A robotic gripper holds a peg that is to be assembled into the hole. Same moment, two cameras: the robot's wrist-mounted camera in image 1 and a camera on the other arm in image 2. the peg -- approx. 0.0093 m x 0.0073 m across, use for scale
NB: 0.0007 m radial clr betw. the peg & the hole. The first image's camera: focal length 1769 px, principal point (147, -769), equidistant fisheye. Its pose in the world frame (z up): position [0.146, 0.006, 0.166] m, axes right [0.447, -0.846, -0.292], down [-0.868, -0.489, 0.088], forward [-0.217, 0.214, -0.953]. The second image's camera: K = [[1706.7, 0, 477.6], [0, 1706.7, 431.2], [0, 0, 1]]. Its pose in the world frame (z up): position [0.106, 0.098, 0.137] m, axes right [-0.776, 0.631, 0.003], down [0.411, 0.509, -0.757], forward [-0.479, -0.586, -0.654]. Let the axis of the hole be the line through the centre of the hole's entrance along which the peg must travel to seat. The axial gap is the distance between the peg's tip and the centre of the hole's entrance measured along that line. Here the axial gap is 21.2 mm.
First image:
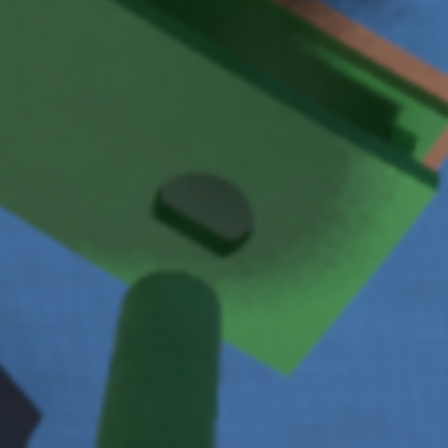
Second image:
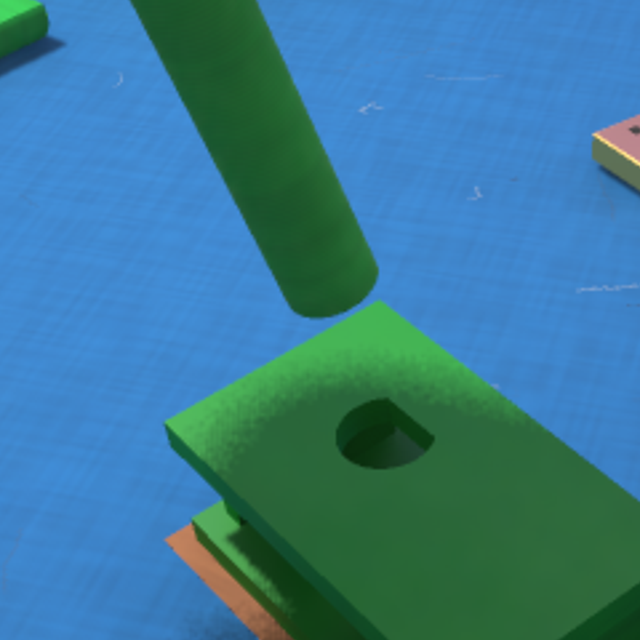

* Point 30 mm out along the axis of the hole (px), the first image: (126, 384)
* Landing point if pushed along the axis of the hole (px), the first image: (220, 199)
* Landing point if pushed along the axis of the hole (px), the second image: (360, 444)
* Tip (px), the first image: (171, 312)
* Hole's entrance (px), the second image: (386, 432)
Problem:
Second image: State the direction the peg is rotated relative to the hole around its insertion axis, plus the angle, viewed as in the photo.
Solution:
counterclockwise, 28°
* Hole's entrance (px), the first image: (202, 216)
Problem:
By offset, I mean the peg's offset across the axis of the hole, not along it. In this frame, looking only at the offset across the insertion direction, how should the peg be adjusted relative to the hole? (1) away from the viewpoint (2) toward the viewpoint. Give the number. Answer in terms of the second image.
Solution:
1
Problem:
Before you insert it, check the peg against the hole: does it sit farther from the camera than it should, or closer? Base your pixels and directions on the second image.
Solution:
Closer
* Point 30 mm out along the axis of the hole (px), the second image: (349, 199)
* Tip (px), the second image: (333, 285)
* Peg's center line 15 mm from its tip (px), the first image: (161, 392)
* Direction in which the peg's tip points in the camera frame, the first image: [0.06, 0.12, 0.99]
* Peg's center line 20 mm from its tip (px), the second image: (253, 121)
